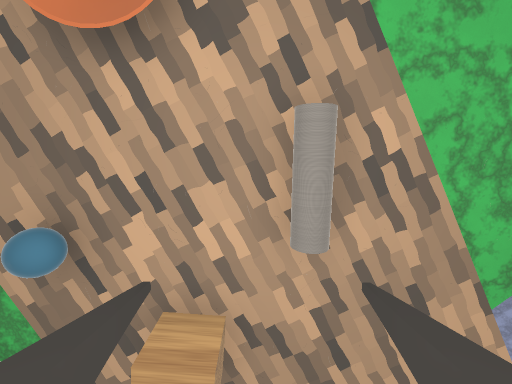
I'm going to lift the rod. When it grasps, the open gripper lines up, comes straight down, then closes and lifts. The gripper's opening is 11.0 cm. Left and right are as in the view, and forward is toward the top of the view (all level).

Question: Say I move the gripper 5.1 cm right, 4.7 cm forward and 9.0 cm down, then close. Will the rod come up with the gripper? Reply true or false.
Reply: true

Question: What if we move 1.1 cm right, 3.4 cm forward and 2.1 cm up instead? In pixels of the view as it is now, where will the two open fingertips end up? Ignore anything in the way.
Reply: [148, 238] and [415, 239]

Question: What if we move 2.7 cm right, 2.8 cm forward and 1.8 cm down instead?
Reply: [208, 222] and [399, 223]

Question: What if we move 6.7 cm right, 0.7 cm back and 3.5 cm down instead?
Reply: [274, 265] and [438, 266]

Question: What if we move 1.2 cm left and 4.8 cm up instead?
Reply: [49, 367] and [390, 369]

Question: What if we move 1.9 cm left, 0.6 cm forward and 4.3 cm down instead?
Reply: [149, 243] and [308, 243]

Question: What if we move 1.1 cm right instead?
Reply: [171, 285] and [382, 285]

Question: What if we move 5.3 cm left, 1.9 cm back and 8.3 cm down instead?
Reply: [133, 252] and [258, 253]

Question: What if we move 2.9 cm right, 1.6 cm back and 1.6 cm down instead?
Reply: [212, 295] and [397, 295]
